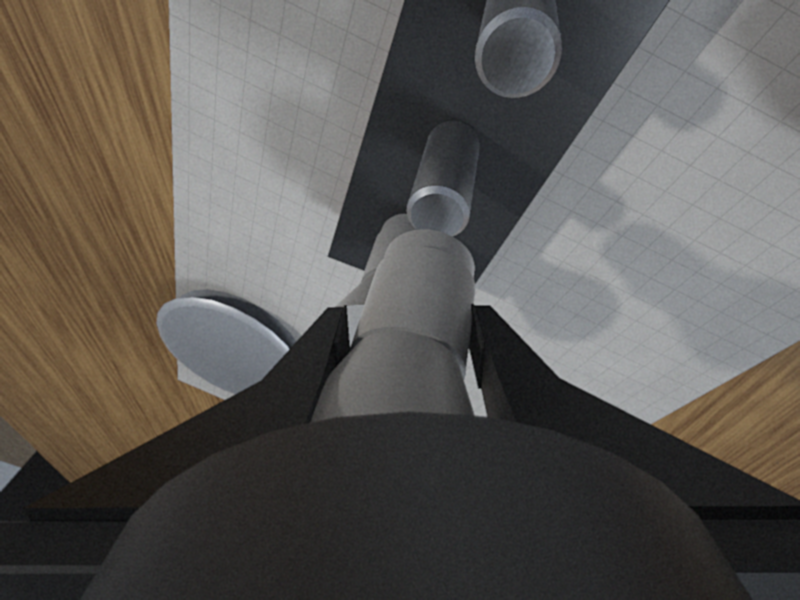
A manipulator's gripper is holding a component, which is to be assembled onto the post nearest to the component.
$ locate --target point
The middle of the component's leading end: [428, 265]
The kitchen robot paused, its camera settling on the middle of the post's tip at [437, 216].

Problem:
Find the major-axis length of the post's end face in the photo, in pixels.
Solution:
53 px

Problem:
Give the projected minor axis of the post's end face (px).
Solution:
43 px

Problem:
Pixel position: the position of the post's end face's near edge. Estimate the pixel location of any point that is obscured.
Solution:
[441, 194]

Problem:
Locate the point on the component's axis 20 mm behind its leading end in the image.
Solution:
[416, 321]

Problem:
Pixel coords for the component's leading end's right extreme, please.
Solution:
[473, 274]

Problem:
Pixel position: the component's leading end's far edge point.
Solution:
[422, 295]

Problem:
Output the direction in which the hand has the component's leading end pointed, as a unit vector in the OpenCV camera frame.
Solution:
[0.19, -0.71, 0.68]

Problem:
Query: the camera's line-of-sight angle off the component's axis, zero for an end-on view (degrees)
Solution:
42.3°

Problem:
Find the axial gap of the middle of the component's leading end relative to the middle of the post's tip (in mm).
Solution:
16 mm

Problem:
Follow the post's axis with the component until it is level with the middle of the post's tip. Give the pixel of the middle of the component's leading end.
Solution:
[436, 228]

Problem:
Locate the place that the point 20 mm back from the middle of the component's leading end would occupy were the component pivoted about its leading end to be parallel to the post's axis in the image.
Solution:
[416, 320]

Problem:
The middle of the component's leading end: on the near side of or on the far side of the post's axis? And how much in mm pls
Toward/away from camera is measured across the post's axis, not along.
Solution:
Far side, 4 mm
